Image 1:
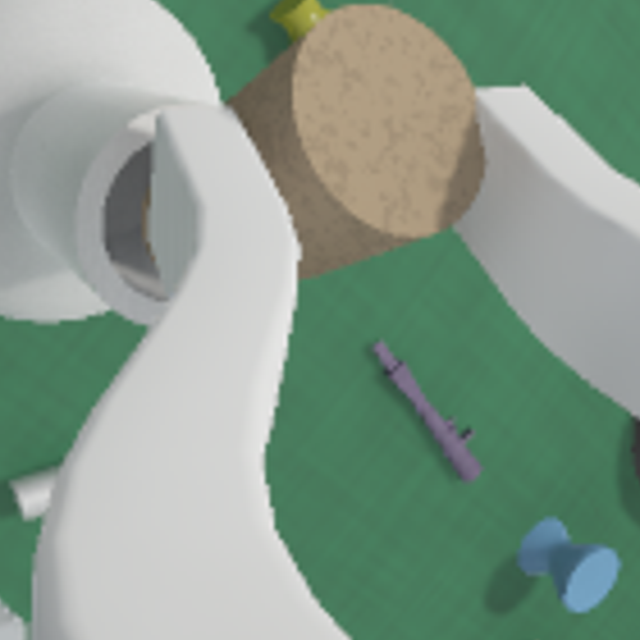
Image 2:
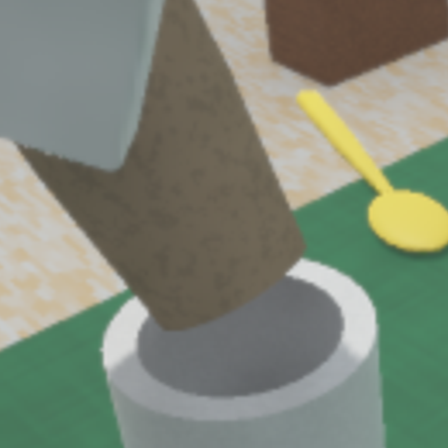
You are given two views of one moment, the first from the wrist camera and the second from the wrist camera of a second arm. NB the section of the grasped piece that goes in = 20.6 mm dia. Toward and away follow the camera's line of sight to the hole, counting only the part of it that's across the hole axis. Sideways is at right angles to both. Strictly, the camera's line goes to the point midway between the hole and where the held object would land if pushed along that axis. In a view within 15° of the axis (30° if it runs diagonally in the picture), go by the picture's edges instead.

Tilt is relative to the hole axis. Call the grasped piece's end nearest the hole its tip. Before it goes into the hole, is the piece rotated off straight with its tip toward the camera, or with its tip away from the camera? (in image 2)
It's rotated with its tip toward the camera.
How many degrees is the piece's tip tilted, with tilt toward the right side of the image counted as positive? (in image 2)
21°
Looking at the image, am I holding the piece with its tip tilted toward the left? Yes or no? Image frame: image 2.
No
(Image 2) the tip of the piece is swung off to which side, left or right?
right
